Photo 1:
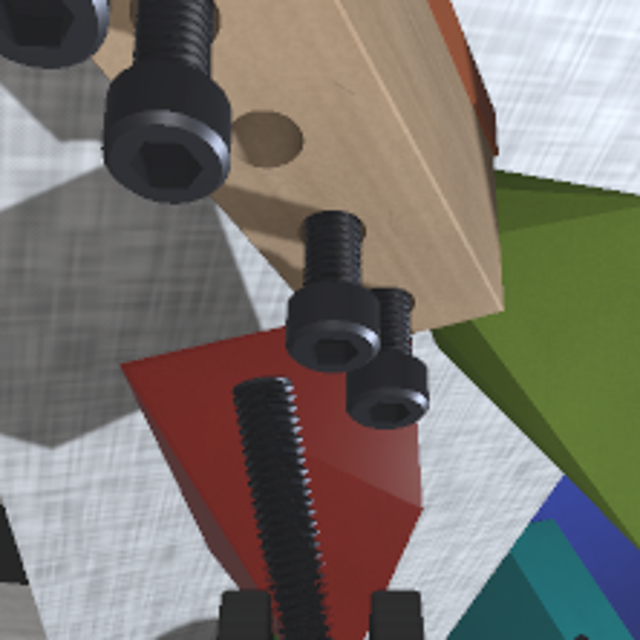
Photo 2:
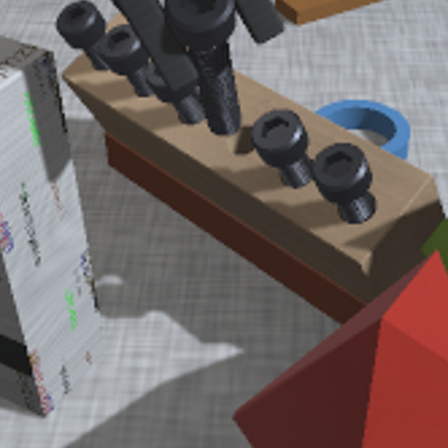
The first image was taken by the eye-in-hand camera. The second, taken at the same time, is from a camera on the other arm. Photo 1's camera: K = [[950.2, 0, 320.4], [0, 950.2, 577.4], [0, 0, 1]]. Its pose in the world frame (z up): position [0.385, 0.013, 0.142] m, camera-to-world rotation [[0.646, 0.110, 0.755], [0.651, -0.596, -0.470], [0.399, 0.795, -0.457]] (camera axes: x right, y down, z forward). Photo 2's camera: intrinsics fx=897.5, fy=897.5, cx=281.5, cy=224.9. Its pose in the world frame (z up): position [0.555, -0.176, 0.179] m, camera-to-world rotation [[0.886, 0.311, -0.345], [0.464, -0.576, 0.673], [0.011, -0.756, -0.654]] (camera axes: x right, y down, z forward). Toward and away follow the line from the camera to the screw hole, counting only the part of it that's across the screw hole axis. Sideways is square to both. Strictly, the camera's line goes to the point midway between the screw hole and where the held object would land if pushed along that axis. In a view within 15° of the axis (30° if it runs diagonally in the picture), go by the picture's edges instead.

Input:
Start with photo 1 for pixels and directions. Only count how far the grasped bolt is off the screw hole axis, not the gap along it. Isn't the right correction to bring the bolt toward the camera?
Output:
Yes
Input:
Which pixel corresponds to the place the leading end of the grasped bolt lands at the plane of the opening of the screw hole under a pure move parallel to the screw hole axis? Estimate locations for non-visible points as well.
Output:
(265, 216)
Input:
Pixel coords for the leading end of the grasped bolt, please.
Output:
(261, 385)
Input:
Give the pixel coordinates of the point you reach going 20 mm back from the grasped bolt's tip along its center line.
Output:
(289, 540)
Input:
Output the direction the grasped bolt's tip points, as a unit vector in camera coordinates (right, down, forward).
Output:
[-0.18, -0.98, 0.06]
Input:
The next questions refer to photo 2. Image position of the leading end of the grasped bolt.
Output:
(224, 121)
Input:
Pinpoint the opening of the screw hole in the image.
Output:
(243, 140)
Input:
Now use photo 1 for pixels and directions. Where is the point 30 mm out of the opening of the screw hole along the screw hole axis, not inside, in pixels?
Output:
(260, 361)
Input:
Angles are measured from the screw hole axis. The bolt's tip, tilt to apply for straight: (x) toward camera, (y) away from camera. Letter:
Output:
y
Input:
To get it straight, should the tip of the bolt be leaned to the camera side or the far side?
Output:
Lean it 13° to the far side.
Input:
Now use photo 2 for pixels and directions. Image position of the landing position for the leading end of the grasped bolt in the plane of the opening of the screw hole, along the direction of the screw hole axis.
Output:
(260, 180)
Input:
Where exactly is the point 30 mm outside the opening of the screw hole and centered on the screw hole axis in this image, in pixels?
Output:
(200, 67)
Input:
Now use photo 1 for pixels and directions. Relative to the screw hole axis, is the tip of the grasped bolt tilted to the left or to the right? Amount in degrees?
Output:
Left, 11°
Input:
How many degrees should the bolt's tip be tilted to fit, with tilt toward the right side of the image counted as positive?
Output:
11°
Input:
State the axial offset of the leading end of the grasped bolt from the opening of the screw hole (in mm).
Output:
25.3 mm
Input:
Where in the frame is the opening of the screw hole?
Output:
(265, 140)
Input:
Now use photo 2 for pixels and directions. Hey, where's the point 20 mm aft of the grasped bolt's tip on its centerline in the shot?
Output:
(214, 76)
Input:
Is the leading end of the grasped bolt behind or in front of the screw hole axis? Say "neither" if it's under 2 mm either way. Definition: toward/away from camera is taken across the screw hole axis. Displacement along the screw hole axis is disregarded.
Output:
In front
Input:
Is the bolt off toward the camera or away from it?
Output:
toward
